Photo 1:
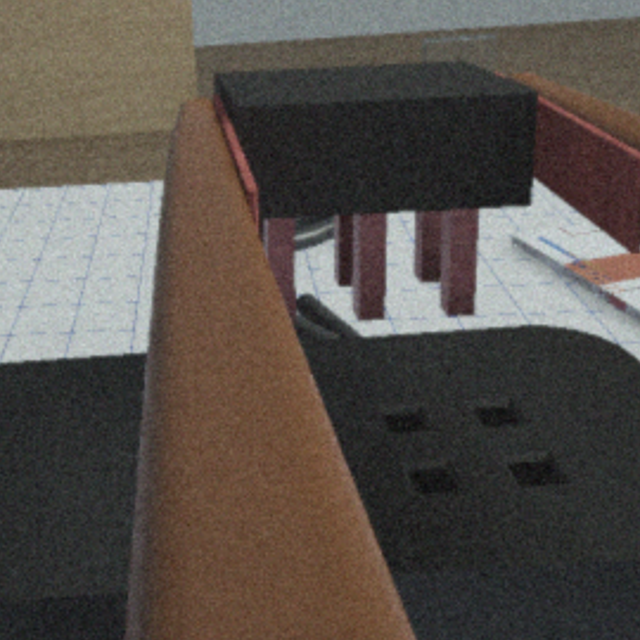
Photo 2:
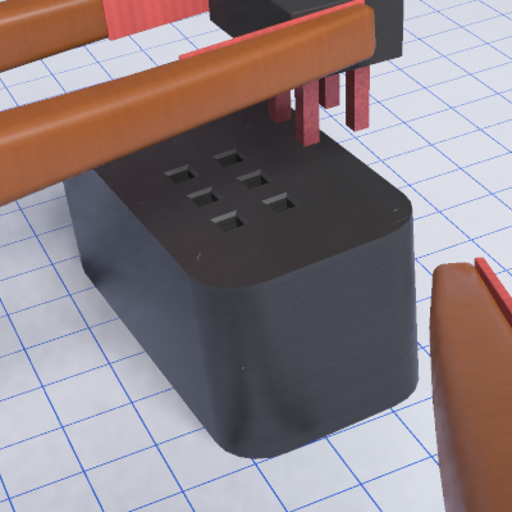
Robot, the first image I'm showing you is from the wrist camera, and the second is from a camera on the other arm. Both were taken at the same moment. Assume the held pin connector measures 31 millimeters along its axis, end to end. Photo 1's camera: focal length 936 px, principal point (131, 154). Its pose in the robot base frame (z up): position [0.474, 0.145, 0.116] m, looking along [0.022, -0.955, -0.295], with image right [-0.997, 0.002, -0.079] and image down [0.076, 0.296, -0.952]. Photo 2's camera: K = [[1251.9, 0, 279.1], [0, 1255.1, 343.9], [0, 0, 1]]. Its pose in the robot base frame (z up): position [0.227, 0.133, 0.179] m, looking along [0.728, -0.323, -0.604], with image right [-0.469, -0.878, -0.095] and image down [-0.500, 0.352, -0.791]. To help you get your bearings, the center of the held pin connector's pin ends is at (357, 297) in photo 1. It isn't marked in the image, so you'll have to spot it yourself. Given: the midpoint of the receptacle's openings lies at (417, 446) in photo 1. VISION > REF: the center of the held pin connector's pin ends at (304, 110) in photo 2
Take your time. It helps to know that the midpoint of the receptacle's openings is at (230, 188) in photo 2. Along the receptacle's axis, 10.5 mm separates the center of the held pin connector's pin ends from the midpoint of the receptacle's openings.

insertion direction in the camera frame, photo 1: [0.08, 0.95, 0.30]
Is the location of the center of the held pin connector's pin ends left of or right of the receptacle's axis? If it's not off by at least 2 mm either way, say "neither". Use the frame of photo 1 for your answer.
left
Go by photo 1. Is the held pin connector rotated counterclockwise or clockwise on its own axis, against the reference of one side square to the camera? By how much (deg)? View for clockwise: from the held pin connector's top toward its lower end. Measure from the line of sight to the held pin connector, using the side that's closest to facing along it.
counterclockwise, 13.7°
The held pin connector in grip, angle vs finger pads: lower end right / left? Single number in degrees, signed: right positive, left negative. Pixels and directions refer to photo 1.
-1.8
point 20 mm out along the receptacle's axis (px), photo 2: (218, 102)
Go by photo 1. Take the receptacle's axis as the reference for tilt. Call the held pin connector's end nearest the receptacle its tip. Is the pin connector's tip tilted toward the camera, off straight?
Yes.
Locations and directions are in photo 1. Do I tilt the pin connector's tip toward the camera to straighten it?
No.
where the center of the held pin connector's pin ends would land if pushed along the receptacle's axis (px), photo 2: (308, 154)
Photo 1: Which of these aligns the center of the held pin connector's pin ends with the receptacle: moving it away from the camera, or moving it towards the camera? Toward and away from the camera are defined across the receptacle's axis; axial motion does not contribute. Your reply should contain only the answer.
towards
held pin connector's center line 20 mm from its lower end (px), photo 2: (302, 22)
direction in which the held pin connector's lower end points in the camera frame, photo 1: [0.05, 0.97, 0.24]
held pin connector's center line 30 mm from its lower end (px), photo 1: (360, 90)
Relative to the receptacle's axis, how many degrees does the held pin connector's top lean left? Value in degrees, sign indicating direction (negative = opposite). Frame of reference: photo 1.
-1.0
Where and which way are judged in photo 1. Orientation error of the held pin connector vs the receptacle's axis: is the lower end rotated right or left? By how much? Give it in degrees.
left, 1.0°
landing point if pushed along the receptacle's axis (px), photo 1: (358, 363)
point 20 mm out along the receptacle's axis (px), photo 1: (419, 300)
